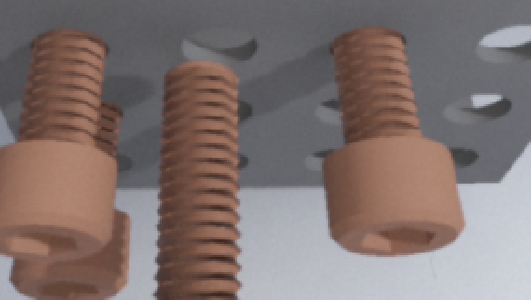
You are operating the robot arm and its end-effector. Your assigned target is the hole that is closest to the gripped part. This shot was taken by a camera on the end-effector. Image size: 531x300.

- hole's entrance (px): [219, 47]
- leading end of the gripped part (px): [200, 77]
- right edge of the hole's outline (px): [257, 47]
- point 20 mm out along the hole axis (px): [220, 139]
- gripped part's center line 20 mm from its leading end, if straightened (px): [199, 173]
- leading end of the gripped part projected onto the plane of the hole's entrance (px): [200, 50]
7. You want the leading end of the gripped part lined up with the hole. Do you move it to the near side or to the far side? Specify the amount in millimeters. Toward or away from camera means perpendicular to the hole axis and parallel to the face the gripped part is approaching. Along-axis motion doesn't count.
near side, 1.1 mm
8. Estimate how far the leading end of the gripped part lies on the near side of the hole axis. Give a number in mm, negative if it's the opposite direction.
-1.1
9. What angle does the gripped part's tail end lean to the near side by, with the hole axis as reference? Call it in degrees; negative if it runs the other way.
0.0
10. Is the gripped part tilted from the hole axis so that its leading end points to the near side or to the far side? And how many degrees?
0.0 degrees
